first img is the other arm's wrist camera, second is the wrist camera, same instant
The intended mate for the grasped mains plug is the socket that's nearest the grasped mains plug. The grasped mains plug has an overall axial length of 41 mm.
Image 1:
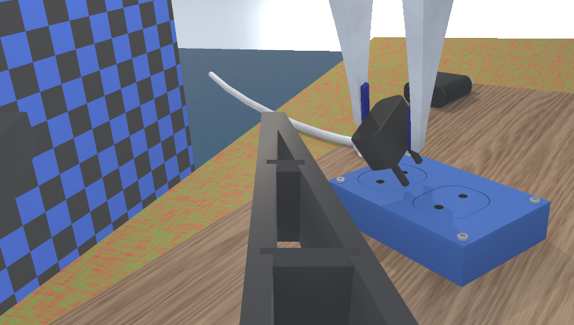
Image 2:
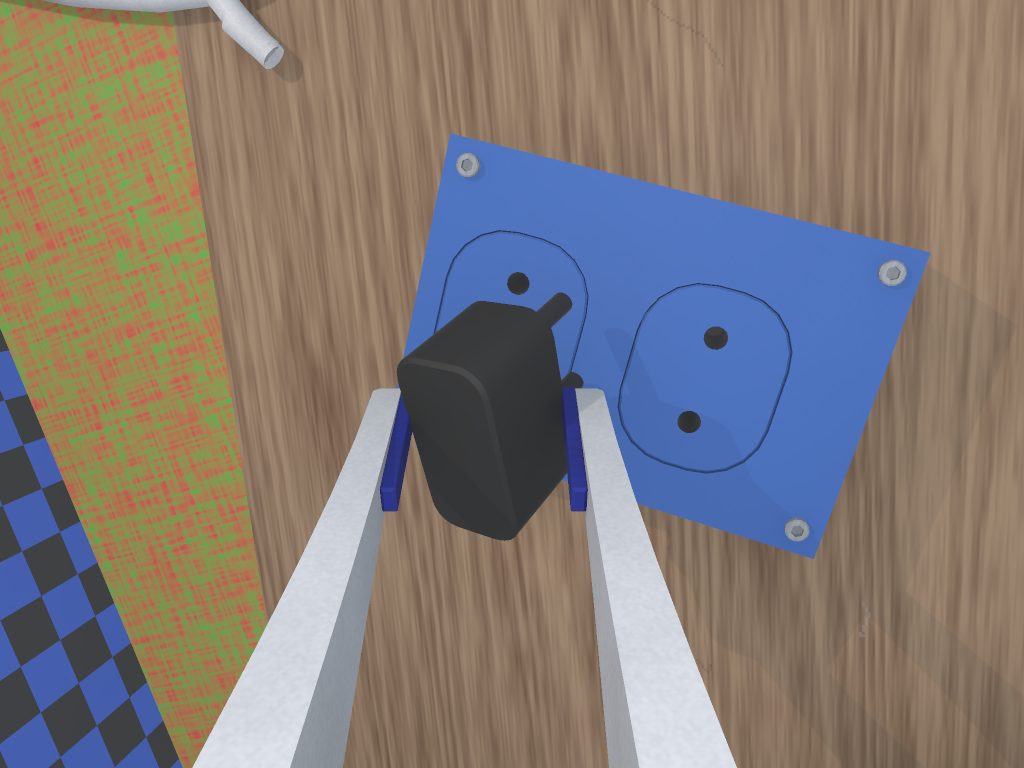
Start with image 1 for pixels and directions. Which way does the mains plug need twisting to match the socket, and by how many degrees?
Clockwise, 15°
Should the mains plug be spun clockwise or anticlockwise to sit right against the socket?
clockwise
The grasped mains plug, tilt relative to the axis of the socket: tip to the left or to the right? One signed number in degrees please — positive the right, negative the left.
+29
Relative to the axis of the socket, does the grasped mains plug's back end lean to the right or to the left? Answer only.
Left
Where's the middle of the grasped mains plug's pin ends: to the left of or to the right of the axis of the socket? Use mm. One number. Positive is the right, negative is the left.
+12
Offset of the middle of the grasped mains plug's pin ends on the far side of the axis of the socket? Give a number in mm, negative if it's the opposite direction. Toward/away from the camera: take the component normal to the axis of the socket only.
-9
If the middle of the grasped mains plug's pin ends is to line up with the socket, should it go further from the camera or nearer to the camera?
Further
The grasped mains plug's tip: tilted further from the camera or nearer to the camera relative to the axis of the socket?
Further
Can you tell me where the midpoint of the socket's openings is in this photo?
[392, 176]
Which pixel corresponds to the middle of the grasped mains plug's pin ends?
[413, 173]
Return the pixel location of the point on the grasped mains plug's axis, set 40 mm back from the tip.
[377, 118]
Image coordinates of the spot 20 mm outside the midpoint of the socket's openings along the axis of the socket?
[392, 145]
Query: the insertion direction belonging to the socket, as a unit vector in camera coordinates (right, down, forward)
[0.07, 0.92, 0.39]
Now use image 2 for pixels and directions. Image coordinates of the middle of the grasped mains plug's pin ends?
[570, 341]
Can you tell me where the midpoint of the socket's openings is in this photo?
[508, 325]
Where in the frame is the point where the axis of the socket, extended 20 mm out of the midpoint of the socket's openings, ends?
[485, 339]
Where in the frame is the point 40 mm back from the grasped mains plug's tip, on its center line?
[459, 452]
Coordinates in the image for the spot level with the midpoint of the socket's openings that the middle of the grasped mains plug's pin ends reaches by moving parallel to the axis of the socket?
[574, 336]
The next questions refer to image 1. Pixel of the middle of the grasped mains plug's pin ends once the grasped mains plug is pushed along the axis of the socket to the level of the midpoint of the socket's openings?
[413, 183]
